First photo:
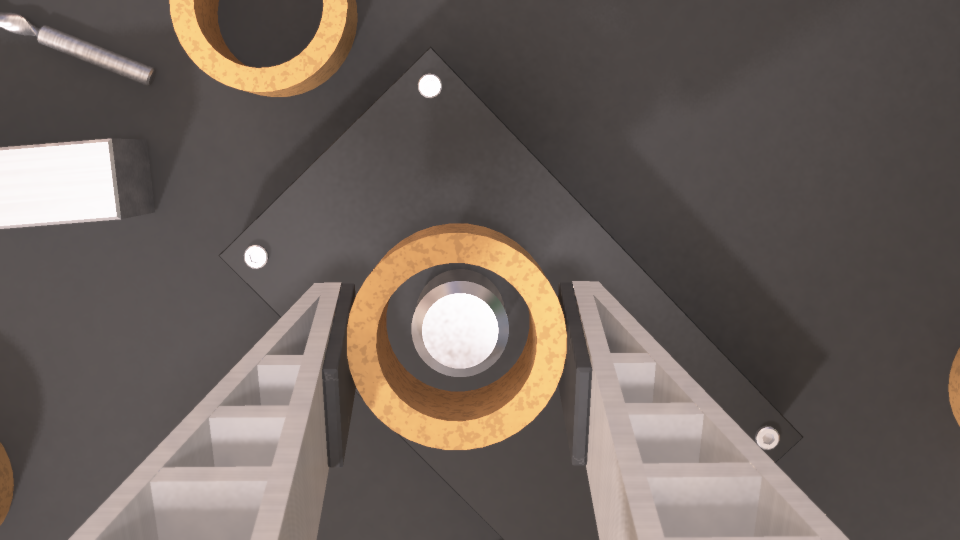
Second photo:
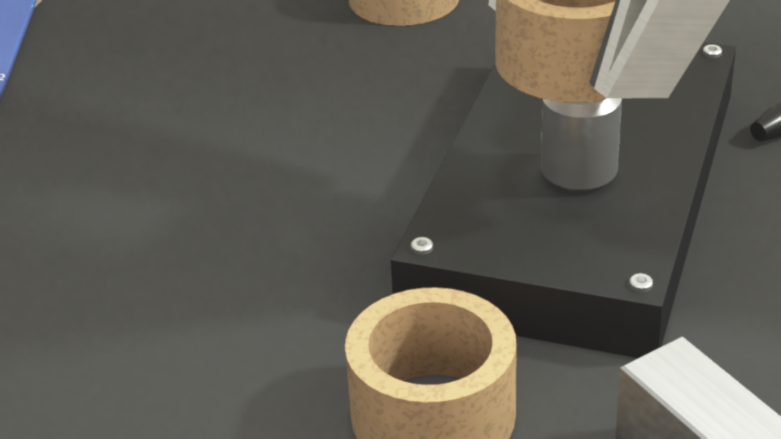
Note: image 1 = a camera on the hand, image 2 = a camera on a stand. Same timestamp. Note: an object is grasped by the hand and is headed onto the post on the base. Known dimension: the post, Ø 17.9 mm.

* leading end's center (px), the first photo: (457,321)
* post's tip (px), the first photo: (460,331)
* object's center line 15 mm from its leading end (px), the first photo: (456,336)
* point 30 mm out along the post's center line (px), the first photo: (459,363)
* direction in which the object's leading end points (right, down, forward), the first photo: [-0.01, -0.12, 0.99]
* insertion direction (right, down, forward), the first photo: [-0.02, -0.11, 0.99]
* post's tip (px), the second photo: (582,88)
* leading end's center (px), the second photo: (572,61)
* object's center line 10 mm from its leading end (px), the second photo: (574,21)
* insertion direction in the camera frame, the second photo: [0.05, 0.80, 0.60]
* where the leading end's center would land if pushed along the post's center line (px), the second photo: (571,93)
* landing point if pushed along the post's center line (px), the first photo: (458,314)
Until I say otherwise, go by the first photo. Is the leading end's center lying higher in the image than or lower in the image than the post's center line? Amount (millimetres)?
higher, 3.1 mm
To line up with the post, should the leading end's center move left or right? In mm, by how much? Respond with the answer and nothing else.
right, 0.4 mm
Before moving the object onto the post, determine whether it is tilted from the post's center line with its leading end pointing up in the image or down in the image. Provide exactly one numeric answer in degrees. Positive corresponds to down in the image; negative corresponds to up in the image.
0
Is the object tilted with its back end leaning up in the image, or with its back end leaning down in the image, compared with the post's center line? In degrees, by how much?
0°
